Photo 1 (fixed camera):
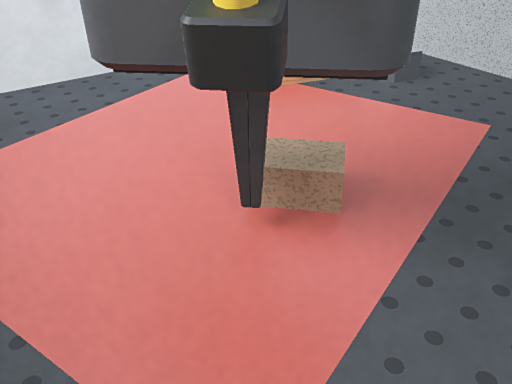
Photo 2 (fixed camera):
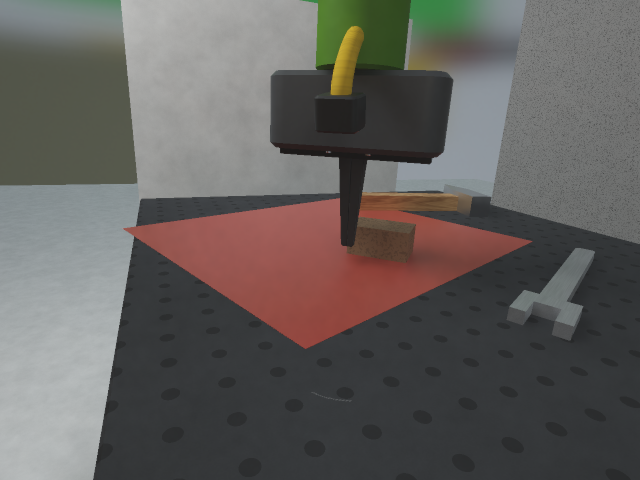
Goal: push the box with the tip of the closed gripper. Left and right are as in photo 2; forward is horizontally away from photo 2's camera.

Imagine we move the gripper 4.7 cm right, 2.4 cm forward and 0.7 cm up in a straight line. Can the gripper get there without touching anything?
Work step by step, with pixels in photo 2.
Path of the gripper's tip: (347, 245) to (393, 233)
Height above the table: 1.6 cm to 2.3 cm
After 2.5 cm, a finger hits the box at (377, 229).
Answer: No.
